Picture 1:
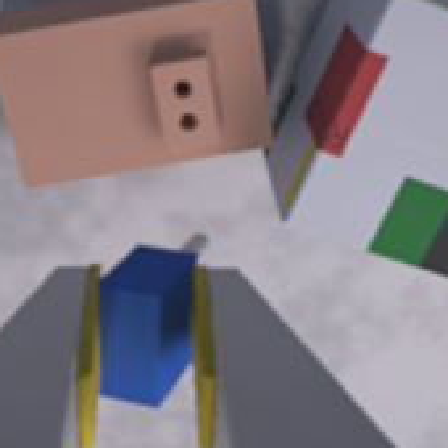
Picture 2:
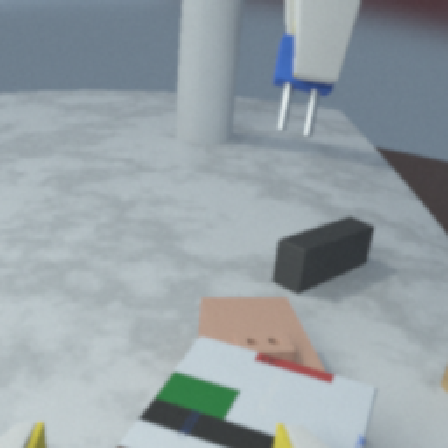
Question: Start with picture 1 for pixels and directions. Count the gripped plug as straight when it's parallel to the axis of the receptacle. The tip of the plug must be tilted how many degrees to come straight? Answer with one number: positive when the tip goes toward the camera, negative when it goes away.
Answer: +9°

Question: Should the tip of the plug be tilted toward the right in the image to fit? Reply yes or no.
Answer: no

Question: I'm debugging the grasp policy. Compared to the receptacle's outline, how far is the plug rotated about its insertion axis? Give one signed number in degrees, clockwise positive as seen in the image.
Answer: 11°
